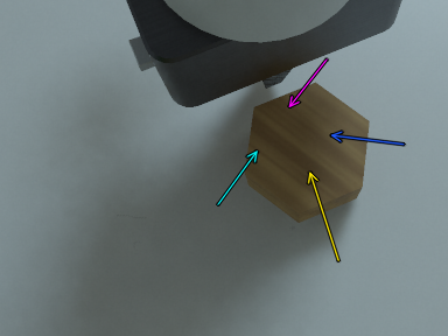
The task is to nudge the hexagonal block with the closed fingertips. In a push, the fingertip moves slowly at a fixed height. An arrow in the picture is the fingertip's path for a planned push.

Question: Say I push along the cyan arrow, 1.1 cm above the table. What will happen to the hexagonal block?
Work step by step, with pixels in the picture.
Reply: The push goes from (218, 204) to (256, 151).
In the picture, it goes mostly up.
The center of mass is at (306, 154).
The push's line passes left of the center of mass.
Pushing up, left of the center of mass, turns it clockwise.
Answer: It slides, and turns clockwise by about 20° (seen from above).
